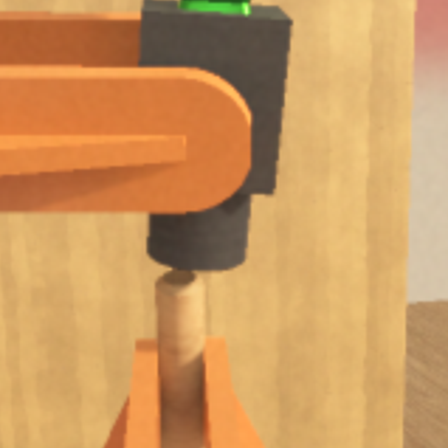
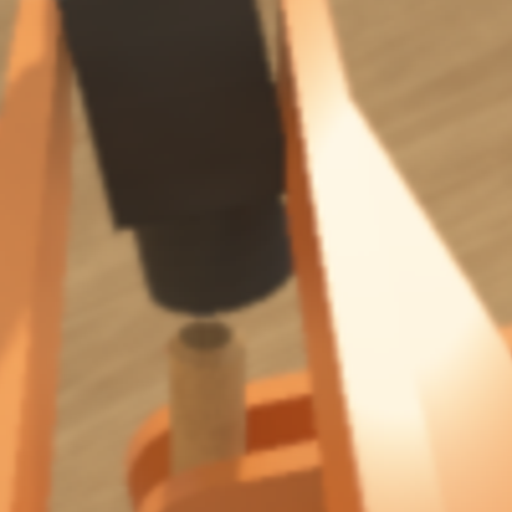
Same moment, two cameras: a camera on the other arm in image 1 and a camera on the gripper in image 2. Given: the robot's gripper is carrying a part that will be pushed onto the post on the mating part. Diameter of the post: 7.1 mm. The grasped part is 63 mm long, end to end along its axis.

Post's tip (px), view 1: [179, 277]
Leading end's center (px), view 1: [196, 255]
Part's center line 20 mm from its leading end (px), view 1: [206, 113]
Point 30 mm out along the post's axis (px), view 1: [174, 75]
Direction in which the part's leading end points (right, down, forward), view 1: [-0.06, 0.90, 0.43]
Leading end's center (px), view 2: [222, 276]
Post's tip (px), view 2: [206, 334]
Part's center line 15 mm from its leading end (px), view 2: [189, 131]
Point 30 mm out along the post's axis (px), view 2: [199, 40]
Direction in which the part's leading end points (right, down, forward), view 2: [0.21, 0.90, 0.37]
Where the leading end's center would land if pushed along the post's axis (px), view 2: [223, 317]
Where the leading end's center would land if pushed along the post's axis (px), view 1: [196, 283]
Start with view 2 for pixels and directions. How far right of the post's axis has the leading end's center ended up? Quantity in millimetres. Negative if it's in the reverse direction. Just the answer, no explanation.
2
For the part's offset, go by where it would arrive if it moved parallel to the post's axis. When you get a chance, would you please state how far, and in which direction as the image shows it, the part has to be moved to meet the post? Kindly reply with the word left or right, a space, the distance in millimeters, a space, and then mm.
left 2 mm
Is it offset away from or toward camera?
Away
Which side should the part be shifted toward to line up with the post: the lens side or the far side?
the lens side
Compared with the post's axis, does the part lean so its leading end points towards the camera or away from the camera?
Towards
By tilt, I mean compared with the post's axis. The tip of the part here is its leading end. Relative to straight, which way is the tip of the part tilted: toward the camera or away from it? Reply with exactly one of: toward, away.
toward
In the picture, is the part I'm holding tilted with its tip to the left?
No
